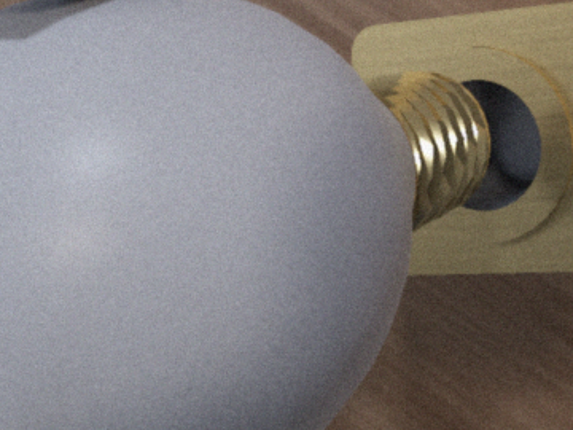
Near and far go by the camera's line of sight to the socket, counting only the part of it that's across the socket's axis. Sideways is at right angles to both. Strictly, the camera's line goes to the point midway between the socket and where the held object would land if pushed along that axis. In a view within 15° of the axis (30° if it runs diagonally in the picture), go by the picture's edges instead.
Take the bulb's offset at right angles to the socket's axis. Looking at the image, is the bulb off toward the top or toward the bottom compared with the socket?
It's off toward the top of the image.
